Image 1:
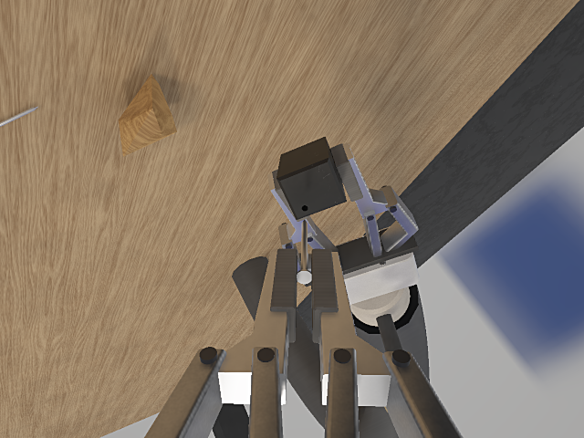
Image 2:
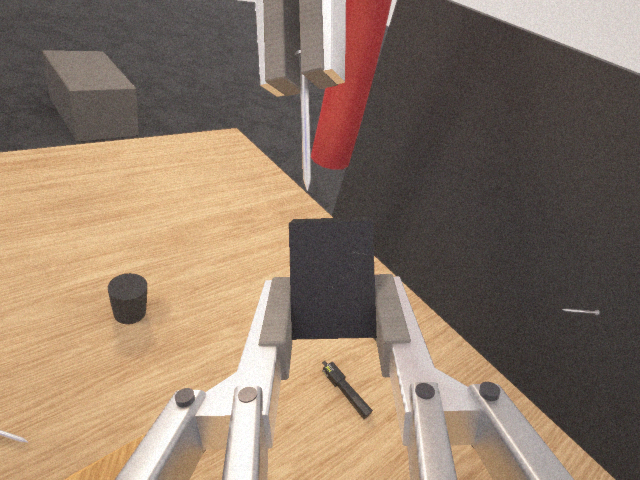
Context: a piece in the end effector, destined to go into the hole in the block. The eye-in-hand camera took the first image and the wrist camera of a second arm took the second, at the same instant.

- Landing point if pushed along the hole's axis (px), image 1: (304, 210)
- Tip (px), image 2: (307, 190)
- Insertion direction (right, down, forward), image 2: [0.03, 1.00, -0.04]
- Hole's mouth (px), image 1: (304, 208)
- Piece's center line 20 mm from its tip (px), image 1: (304, 240)
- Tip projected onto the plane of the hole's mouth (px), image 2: (308, 219)
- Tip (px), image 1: (304, 219)
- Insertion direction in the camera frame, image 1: [0.03, -0.46, 0.89]
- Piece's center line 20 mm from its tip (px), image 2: (305, 131)
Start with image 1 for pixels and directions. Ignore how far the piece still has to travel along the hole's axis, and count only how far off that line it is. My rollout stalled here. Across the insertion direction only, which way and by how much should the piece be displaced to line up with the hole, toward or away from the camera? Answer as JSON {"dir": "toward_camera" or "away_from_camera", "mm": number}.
{"dir": "toward_camera", "mm": 1.4}
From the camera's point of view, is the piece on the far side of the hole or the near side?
The far side
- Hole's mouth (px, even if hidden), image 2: (310, 219)
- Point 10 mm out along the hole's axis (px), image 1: (304, 217)
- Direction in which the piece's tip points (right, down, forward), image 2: [0.03, 1.00, -0.04]
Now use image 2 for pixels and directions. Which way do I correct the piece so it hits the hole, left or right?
right
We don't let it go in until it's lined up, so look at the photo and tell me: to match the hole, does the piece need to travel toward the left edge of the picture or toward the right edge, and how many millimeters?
Toward the right edge, 0.7 mm
